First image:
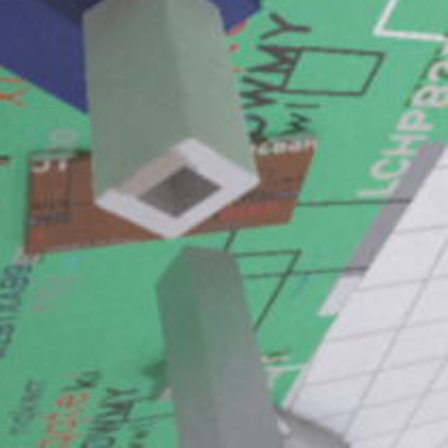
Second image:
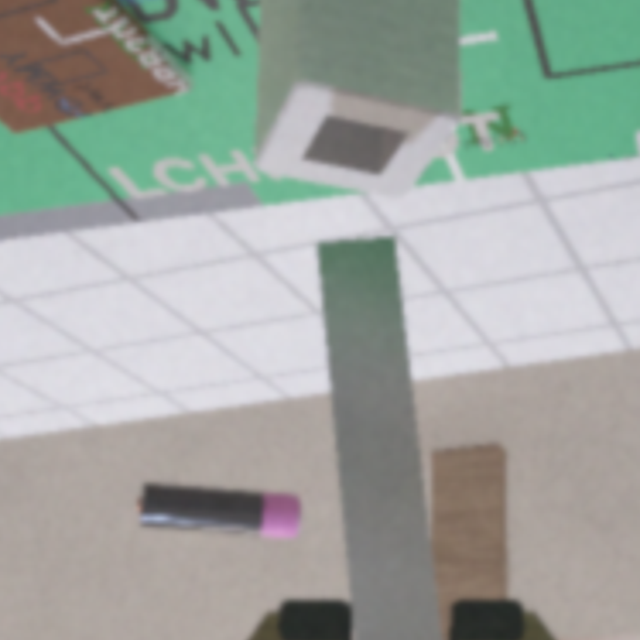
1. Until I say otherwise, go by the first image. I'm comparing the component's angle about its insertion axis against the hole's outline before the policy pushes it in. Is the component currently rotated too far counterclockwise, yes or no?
Yes.

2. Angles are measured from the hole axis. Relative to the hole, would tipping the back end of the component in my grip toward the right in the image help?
No

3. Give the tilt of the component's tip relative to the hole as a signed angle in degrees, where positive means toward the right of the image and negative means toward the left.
-2°

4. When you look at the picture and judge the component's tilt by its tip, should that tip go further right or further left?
The tip should go further right.

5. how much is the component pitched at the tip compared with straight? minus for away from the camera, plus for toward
-7°
